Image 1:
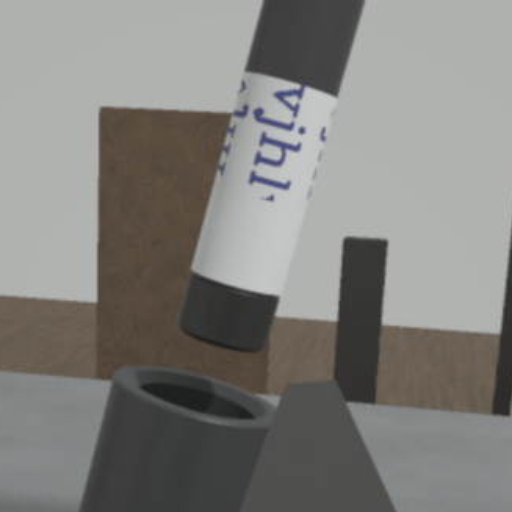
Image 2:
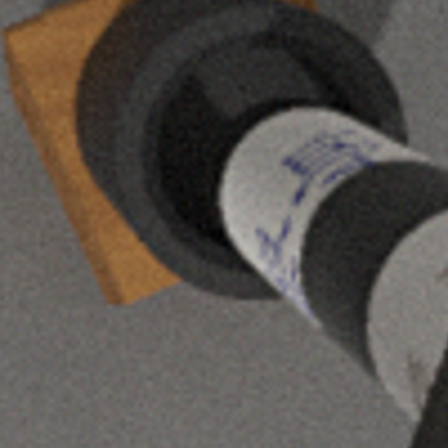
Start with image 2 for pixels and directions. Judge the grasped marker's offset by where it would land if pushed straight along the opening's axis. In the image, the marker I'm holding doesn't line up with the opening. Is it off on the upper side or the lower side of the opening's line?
lower
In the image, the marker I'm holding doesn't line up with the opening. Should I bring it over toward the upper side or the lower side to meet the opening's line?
upper
